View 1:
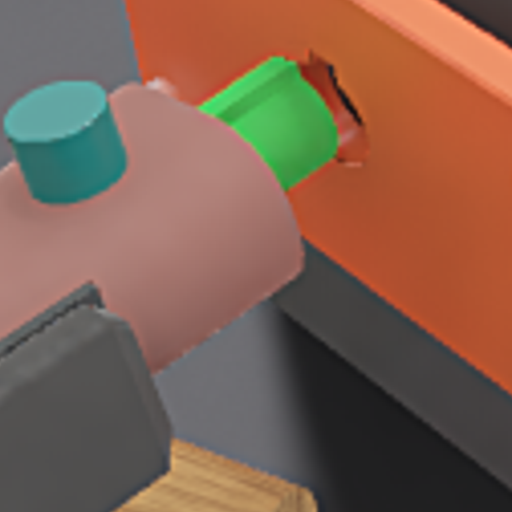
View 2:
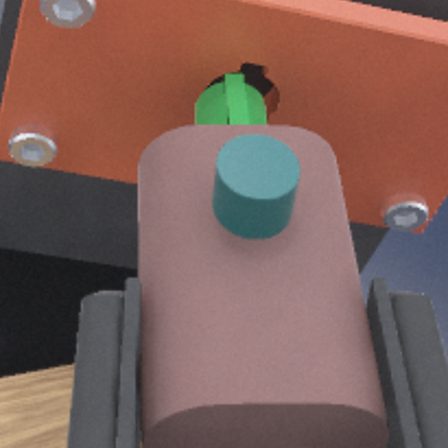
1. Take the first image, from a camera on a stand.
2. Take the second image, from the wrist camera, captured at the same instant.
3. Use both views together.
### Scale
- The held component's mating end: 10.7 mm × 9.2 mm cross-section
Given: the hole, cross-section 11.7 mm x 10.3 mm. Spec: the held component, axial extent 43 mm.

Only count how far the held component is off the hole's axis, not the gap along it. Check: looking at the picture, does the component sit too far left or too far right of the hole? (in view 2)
Too far left
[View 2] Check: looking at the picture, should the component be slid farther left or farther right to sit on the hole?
Farther right
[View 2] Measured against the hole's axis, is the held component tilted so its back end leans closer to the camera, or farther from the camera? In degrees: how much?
0°
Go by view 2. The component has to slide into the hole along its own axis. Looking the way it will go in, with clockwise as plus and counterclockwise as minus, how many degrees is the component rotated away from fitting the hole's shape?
-12°
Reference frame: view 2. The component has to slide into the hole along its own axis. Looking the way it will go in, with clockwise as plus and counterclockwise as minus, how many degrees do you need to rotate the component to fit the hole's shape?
+12°
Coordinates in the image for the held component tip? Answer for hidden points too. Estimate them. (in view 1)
x=304, y=114
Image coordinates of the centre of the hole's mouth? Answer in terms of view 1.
x=328, y=115
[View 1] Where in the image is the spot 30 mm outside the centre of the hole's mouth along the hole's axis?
x=56, y=297
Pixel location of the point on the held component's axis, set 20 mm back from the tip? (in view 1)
x=130, y=235
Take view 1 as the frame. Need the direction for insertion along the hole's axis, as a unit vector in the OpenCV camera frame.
[0.73, -0.53, 0.44]
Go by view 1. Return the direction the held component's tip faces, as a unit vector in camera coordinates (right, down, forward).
[0.71, -0.54, 0.46]
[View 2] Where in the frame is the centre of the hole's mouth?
x=240, y=100
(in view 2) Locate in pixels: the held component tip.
x=229, y=105
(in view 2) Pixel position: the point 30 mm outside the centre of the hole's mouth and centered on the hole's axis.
x=256, y=304
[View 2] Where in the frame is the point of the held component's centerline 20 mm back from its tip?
x=243, y=233
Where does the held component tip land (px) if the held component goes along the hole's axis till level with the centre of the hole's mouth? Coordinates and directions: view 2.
x=229, y=97
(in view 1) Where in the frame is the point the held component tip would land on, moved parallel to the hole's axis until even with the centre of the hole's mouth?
x=316, y=106
